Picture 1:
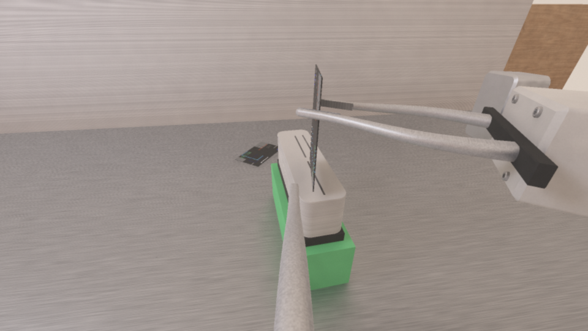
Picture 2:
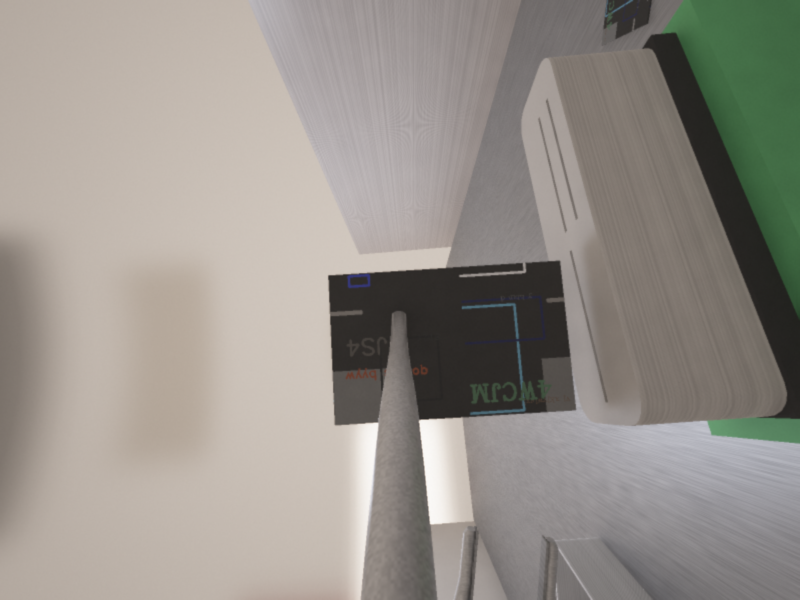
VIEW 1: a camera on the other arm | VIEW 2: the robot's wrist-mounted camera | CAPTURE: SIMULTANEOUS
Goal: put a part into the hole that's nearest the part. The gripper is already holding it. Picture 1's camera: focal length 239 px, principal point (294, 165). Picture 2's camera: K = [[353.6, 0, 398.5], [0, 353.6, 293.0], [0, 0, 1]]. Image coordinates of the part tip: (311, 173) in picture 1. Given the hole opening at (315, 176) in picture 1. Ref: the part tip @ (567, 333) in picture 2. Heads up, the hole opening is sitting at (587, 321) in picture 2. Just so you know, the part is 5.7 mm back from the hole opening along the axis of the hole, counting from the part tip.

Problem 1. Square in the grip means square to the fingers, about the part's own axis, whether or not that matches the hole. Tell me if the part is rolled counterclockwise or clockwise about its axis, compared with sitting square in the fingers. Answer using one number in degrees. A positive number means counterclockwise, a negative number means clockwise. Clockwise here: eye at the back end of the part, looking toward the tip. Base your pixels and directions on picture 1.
26
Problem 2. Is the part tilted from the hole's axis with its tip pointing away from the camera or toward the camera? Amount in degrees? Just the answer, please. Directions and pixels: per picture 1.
Toward, 1 degree
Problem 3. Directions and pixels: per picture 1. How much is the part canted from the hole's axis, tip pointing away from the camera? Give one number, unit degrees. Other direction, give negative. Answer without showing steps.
-1
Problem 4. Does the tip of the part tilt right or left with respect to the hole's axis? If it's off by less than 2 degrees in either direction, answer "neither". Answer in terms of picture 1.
neither
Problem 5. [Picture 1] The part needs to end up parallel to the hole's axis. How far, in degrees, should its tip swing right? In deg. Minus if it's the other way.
1
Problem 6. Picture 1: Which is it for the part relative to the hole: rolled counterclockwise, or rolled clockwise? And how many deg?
Clockwise, 12 degrees
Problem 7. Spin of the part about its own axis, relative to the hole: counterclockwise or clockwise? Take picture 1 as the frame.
Clockwise
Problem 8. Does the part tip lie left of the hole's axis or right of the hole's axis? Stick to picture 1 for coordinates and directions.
Left
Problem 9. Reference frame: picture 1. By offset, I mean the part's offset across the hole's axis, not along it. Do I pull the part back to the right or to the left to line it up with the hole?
right
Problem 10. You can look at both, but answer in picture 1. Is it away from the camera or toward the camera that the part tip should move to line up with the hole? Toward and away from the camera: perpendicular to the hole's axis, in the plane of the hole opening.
Away
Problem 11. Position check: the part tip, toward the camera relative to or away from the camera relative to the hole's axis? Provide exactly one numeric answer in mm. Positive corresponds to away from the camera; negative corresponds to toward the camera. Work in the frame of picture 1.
-4.3
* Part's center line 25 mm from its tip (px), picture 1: (313, 148)
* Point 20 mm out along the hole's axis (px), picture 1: (316, 157)
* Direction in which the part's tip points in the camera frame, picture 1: [-0.02, 0.86, 0.51]
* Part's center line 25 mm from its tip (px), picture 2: (499, 338)
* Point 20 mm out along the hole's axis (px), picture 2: (530, 325)
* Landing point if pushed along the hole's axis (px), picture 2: (583, 332)
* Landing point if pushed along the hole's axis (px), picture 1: (311, 178)
